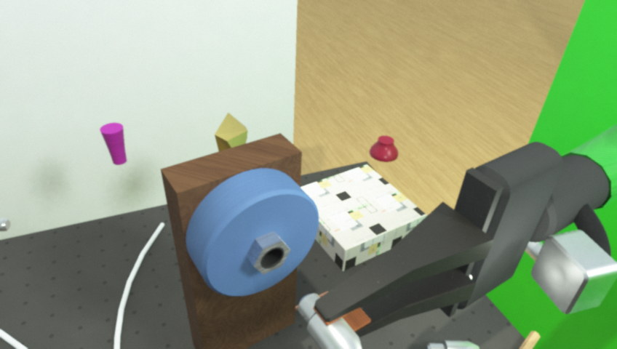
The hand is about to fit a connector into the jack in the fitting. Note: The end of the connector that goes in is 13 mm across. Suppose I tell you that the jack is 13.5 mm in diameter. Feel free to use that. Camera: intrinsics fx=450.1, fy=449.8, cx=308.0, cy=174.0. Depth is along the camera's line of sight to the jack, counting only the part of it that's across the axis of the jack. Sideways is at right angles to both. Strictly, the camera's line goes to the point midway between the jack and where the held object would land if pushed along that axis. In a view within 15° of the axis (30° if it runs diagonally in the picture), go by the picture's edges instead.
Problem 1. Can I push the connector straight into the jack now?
Yes. It's lined up and straight, so guide it straight in.

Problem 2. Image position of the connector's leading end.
(306, 300)

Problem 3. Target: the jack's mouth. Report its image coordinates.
(272, 257)

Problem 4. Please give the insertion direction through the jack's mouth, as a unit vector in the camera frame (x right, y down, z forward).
[-0.55, -0.52, 0.65]

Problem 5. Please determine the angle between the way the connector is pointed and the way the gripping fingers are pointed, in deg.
90°

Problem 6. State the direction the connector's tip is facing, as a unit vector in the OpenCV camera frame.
[-0.55, -0.51, 0.66]

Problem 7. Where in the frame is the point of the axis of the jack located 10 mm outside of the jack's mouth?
(281, 269)

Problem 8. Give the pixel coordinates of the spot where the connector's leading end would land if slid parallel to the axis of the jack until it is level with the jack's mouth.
(272, 258)

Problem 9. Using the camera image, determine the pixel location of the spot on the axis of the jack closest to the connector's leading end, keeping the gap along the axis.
(306, 300)
